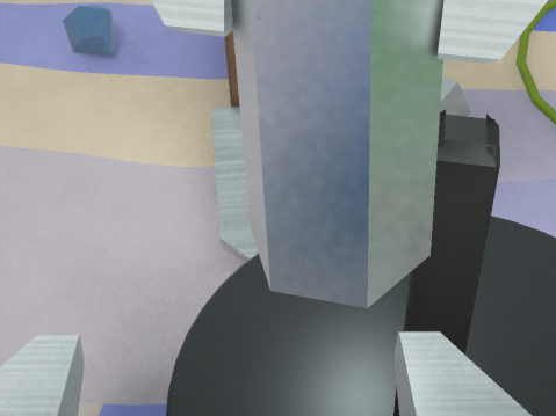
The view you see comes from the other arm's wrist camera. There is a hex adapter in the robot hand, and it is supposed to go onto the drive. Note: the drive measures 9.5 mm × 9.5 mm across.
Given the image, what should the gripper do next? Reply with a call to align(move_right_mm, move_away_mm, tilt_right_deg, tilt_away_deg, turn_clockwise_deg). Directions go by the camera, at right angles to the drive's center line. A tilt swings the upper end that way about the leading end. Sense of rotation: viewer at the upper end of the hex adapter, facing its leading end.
align(13.5, 26.8, 3, 0, 24)
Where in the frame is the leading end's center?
x=338, y=241
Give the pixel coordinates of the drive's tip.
x=465, y=128
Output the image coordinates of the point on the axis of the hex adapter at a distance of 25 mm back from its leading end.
x=335, y=47
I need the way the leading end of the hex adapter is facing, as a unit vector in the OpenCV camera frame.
[0.03, 0.83, 0.56]
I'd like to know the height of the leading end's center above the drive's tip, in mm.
3.2 mm
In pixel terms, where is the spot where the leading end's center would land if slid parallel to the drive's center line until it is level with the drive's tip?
x=336, y=262
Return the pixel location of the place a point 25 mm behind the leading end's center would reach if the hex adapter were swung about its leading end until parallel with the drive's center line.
x=349, y=49
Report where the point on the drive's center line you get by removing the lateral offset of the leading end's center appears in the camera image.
x=468, y=109
